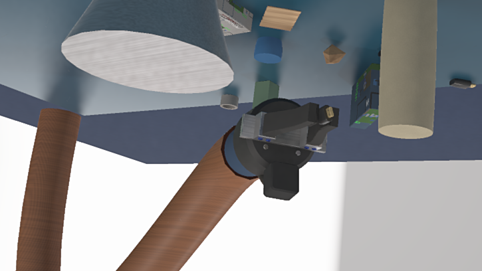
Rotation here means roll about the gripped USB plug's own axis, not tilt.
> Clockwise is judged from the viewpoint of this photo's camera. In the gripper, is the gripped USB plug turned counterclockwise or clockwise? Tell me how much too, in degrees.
21° counterclockwise
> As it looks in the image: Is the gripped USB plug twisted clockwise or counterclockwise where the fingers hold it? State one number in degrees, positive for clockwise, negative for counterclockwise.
-21
